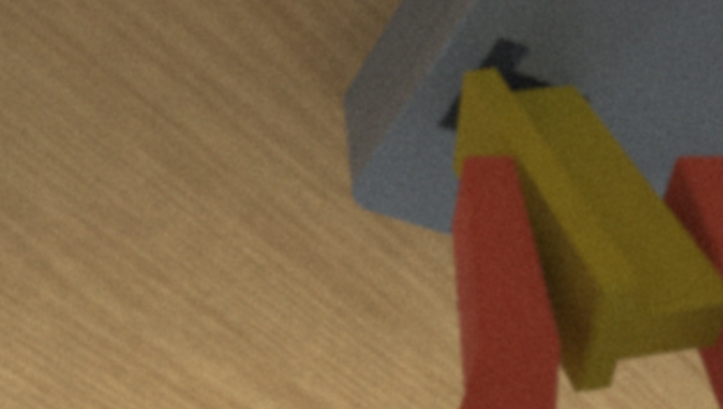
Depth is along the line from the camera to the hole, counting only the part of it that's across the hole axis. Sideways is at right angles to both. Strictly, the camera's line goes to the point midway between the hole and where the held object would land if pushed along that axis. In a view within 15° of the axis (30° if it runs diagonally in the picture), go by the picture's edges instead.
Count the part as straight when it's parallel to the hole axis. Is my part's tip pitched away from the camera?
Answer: Yes.

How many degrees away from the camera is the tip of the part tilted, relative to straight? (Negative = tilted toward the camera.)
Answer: 2°

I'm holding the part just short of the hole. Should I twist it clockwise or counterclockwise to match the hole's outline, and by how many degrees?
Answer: Clockwise, 23 degrees.

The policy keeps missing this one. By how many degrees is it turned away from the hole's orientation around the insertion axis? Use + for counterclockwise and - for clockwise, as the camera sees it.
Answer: 23°

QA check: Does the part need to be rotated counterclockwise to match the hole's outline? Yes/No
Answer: No

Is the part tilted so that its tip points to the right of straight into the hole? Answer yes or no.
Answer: no

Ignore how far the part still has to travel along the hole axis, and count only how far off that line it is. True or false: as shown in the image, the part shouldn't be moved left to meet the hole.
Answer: True
